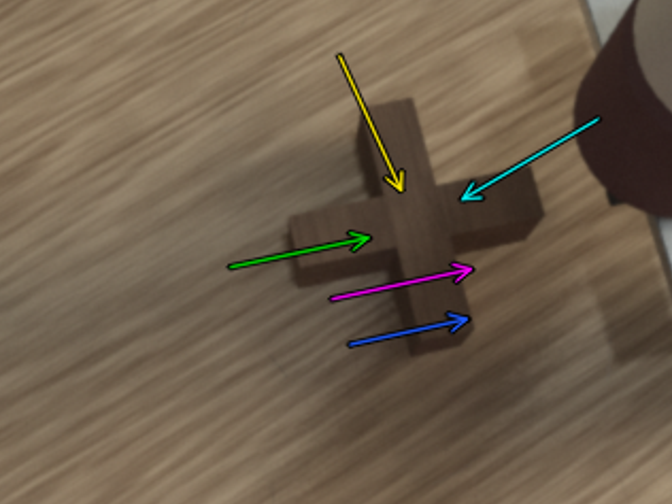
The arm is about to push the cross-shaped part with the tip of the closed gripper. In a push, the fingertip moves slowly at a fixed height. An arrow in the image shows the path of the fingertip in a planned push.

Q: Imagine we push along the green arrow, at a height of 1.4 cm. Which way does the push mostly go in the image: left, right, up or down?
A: right

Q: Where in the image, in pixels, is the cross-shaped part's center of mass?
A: (411, 228)

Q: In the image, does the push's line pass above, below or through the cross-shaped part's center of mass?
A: Through it

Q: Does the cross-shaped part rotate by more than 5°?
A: No.
